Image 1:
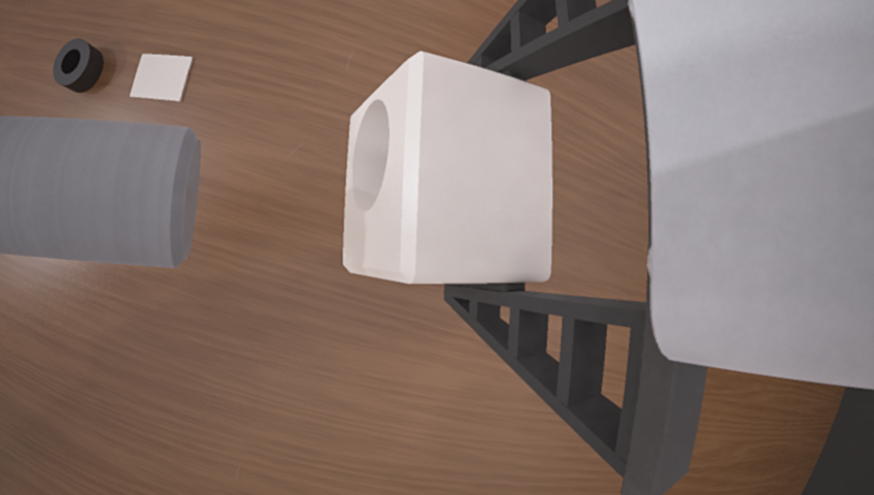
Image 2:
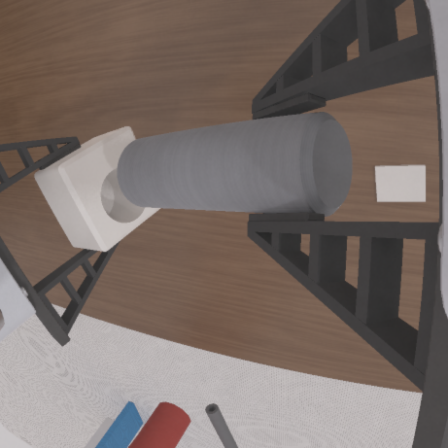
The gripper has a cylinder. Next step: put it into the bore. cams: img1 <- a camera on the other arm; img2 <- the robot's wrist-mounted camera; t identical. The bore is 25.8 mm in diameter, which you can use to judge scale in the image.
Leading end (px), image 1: [192, 198]
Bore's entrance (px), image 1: [368, 155]
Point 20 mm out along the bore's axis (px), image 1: [280, 146]
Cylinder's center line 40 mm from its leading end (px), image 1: [7, 184]
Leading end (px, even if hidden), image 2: [143, 172]
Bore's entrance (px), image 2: [125, 194]
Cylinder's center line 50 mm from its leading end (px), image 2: [251, 166]
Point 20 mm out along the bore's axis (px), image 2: [150, 192]
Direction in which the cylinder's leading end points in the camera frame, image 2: [-0.78, -0.08, 0.63]
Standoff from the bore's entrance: 0.037 m
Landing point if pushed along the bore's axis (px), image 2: [95, 180]
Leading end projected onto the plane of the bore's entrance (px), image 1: [380, 209]
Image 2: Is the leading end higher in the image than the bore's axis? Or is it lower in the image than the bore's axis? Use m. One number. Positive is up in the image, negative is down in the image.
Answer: 0.008
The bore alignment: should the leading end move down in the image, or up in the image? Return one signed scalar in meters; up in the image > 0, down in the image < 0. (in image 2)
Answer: -0.008
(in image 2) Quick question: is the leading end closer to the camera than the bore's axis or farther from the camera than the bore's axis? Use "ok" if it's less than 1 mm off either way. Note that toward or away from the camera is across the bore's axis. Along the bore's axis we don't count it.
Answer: Closer
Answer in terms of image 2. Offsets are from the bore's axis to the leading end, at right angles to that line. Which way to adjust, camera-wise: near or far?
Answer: Far.
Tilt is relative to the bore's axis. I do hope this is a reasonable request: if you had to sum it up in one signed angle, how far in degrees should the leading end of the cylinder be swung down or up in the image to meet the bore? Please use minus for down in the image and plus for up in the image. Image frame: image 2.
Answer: -2°
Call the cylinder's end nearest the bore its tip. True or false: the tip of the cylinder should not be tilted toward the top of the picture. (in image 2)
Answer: True
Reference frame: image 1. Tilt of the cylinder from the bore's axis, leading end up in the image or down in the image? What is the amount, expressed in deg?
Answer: Down, 2°
